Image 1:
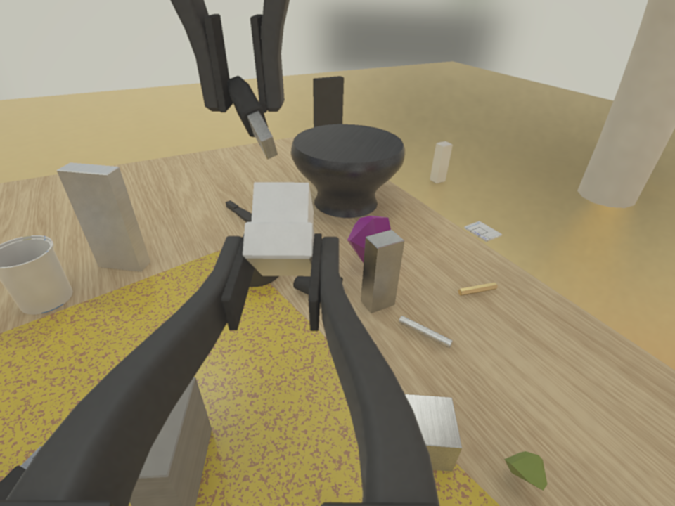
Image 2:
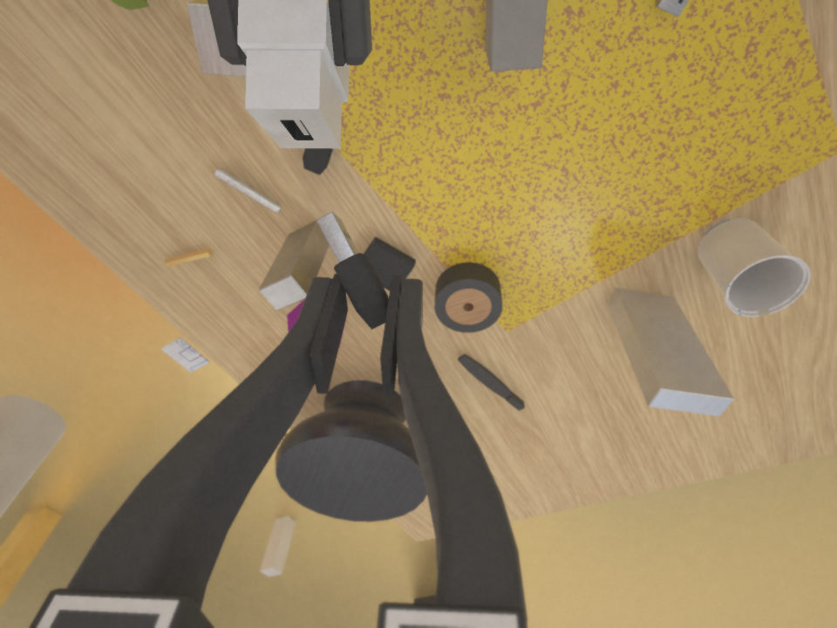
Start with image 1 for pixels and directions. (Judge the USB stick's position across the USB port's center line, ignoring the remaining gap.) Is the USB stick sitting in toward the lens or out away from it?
out
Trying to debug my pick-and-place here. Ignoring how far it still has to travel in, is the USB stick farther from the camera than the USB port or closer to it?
Farther
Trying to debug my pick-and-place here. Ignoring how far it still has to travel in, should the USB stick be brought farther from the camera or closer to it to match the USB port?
Closer
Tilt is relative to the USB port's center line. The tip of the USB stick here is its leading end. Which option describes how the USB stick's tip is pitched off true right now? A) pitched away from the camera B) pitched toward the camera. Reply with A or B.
B
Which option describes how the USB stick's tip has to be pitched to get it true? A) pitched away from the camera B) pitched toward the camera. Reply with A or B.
A
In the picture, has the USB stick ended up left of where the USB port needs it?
Yes
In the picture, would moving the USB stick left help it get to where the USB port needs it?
No
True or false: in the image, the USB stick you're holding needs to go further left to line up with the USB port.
False
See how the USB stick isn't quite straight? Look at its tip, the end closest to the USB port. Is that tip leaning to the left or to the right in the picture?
Right
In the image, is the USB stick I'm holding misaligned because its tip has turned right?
Yes
